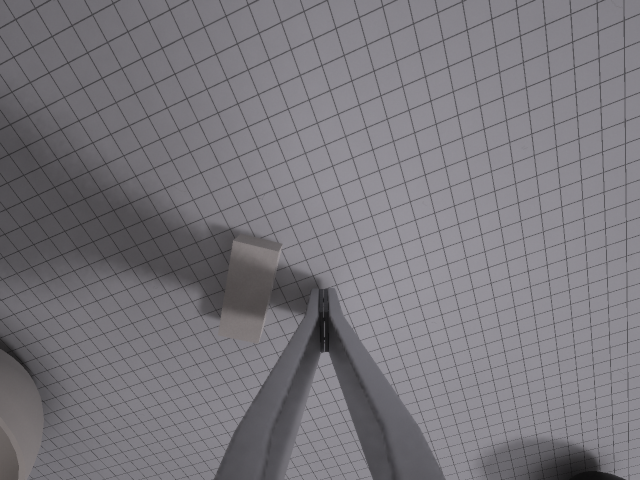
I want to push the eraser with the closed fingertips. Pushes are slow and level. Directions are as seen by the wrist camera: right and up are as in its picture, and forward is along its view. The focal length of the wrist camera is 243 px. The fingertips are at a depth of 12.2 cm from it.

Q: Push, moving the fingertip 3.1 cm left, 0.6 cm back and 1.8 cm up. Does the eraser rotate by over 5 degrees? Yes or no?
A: Yes
